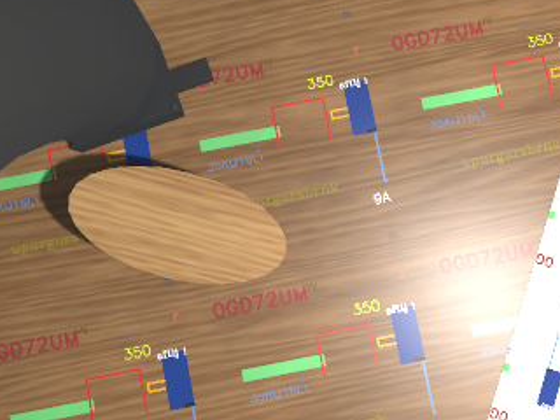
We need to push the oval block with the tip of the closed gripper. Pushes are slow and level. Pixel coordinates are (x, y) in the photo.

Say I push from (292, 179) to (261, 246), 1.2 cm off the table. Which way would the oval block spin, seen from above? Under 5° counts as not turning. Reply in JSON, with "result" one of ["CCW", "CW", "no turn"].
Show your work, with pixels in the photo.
In the photo, it goes mostly down.
The center of mass is at (180, 223).
The push's line passes right of the center of mass.
Pushing down, right of the center of mass, turns it clockwise.
Answer: {"result": "CW"}
